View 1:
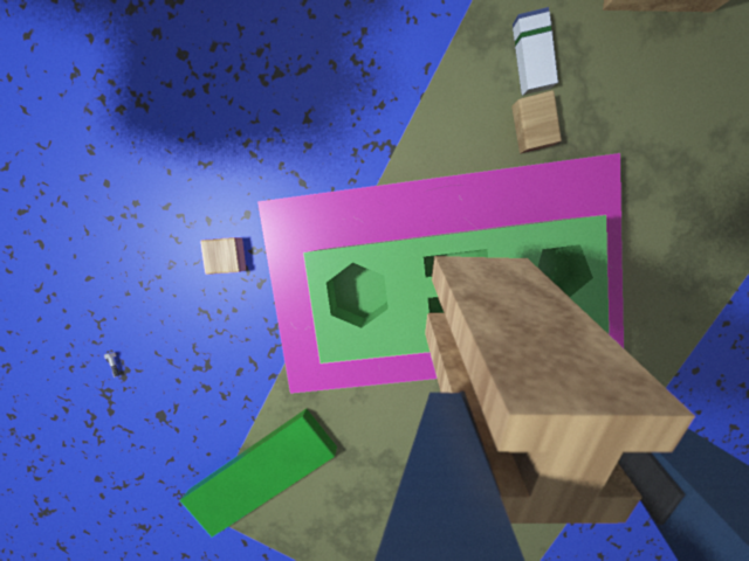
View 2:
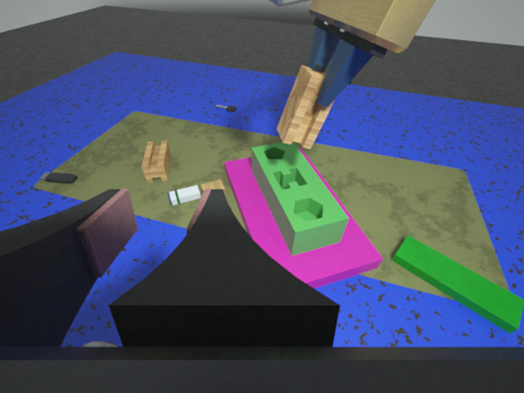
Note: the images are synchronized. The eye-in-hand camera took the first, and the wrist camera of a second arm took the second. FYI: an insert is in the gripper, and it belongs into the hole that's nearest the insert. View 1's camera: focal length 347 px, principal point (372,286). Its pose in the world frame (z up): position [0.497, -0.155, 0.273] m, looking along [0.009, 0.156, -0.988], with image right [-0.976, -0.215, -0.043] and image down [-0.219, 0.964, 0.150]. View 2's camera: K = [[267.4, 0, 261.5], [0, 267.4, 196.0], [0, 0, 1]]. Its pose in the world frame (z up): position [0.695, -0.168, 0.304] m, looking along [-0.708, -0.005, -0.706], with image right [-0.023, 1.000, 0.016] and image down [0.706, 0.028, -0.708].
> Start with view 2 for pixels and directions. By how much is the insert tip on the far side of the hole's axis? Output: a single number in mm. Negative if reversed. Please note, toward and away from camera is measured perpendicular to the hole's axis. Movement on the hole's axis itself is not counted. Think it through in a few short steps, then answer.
View 2: tip at (293,138), hole at (289,178)
View 1: tip at (473,297), hole at (457,284)
Let g be the gap along the axis, d the offset away from view 2's camera, and s the offset to the right in view 2
s ≈ -1.3 mm
In view 2 it looks 39.6 mm out along the axis: 0.76 g + 0.65 d = 39.6
In view 1 it looks 6.8 mm out along the axis: 0.24 g + 0.93 d + 0.26 s = 6.8
Solving: g = 58.4 mm, d = -7.4 mm
Final answer: -7.4
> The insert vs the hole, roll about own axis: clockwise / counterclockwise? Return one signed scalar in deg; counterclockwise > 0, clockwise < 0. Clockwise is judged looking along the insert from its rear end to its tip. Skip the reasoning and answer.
-9
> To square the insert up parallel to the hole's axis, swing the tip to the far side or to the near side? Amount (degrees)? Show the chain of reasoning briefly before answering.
If it were straight, the insert would be seen about 58° from end-on
It's seen about 69° from end-on
Its rear end leans 69 - 58 = 11° to the far side, so its tip points to the near side
Final answer: far side, 11°
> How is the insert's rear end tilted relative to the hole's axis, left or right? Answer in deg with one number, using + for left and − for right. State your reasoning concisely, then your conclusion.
Tip at (293,138)
50 mm back along its center line: (314,89)
If it were straight, that would be at (298,89)
The difference has a component of 16.4 px right
At about 1.15 px/mm, that's 16.4 / 1.15 = 14.3 mm
Its rear end leans asin(14.3 / 50) = 17° that way, so its tip points left
Final answer: -17
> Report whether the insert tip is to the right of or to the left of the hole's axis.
left
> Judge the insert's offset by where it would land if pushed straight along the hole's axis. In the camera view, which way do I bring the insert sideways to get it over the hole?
To the right
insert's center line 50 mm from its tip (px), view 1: (541,417)
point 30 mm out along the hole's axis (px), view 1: (472,294)
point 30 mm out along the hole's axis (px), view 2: (292,157)
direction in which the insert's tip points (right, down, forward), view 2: [-0.32, 0.75, 0.57]
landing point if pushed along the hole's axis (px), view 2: (288,182)
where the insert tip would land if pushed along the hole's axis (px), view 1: (445,276)
